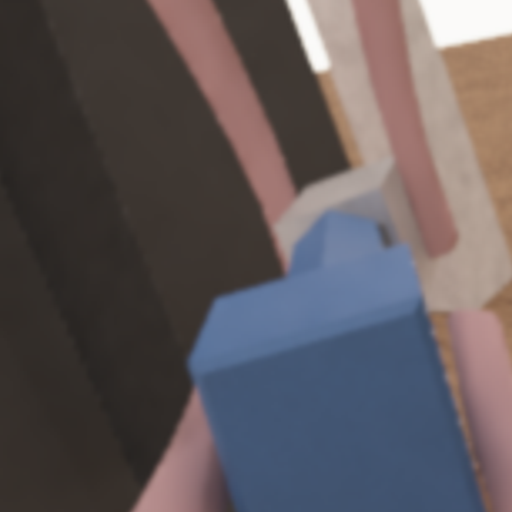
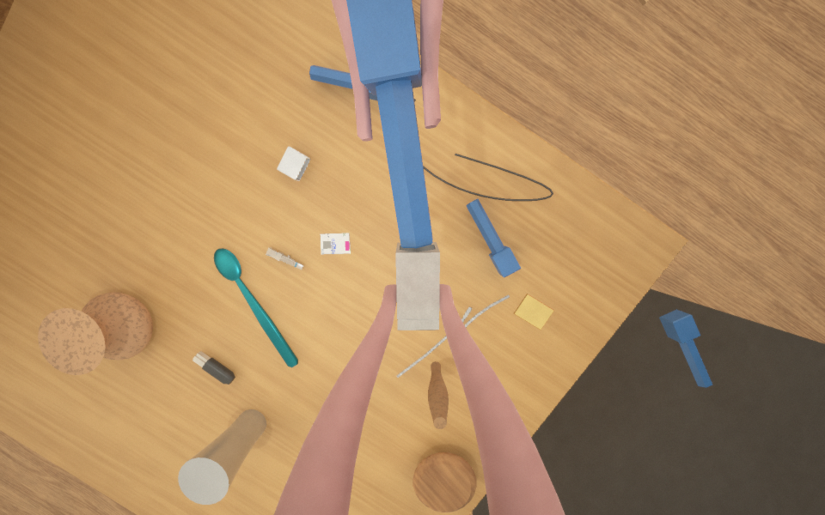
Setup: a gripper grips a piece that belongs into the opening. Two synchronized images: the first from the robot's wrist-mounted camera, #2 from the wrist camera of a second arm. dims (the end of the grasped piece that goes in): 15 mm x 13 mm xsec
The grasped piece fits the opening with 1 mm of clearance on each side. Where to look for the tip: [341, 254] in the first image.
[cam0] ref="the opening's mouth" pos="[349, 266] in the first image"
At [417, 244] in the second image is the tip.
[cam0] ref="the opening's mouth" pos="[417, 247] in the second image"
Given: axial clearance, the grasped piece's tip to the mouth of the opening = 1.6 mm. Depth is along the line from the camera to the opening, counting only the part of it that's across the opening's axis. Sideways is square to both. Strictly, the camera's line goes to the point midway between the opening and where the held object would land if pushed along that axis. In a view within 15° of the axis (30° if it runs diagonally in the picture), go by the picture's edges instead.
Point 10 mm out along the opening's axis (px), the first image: [341, 282]
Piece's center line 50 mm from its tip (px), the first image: [340, 335]
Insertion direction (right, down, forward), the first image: [0.15, -0.22, 0.96]
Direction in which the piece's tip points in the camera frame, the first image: [0.02, -0.18, 0.98]
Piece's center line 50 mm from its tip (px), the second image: [398, 117]
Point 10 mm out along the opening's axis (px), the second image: [417, 223]
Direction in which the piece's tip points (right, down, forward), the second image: [0.15, 0.96, 0.25]
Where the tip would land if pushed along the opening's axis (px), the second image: [417, 248]
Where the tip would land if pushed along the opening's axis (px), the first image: [343, 251]

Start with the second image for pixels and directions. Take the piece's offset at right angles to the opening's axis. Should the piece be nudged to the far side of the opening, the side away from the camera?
Yes

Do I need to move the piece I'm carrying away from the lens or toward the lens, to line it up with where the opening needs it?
I need to move it away from the lens.

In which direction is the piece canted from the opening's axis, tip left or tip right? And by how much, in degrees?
Right, 8 degrees

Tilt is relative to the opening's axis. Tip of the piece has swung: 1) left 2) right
2
